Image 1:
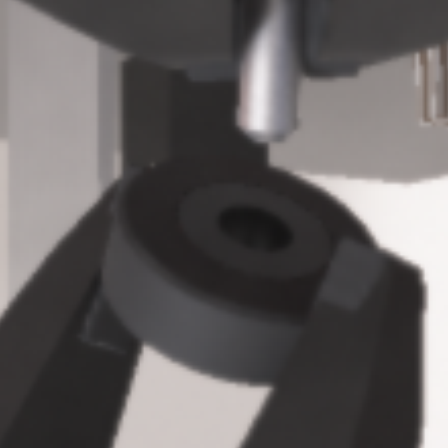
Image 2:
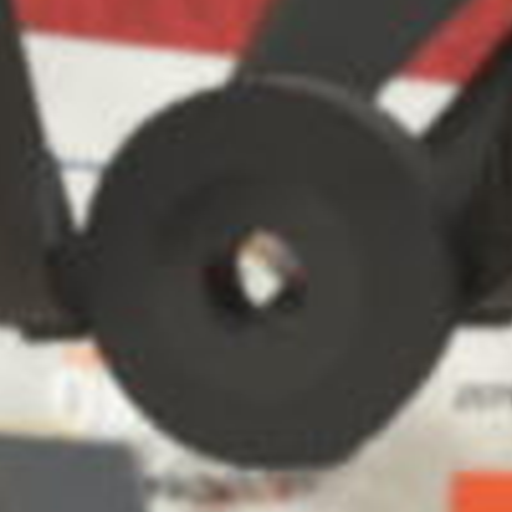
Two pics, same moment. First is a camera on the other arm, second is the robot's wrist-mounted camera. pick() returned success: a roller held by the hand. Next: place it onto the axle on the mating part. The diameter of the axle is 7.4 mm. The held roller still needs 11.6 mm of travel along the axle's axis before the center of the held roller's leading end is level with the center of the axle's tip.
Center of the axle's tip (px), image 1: (268, 139)
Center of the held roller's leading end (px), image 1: (255, 227)
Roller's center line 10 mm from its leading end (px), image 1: (235, 288)
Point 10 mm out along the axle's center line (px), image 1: (264, 218)
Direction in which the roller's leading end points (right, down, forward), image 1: [0.25, -0.78, -0.57]
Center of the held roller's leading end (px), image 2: (289, 267)
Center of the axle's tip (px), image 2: (296, 252)
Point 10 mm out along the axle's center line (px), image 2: (303, 265)
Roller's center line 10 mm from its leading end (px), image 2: (255, 285)
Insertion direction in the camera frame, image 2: [-0.02, -0.34, 0.94]
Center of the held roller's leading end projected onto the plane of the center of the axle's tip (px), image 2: (282, 252)
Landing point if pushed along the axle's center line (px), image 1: (260, 137)
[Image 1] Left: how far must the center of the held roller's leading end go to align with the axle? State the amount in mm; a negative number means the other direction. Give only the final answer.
-1
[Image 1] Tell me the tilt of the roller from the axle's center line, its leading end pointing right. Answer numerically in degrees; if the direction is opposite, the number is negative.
13
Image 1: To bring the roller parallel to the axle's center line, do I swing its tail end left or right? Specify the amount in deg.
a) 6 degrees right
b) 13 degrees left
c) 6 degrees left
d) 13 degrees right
d
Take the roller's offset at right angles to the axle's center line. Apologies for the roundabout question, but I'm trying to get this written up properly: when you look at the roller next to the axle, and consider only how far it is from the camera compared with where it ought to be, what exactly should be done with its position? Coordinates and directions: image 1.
Move it closer to the camera
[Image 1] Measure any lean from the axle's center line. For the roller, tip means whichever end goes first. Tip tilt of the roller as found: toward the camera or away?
As found, the tip is tilted 17° toward the camera.
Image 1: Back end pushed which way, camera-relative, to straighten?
Toward the camera.
